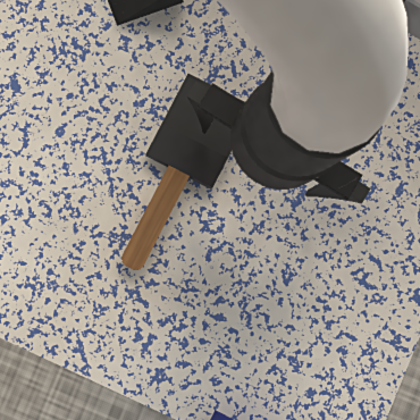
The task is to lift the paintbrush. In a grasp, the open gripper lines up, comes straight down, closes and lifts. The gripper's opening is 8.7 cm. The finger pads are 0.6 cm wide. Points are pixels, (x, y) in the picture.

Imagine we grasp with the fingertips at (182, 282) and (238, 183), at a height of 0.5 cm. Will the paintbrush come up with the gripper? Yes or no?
No
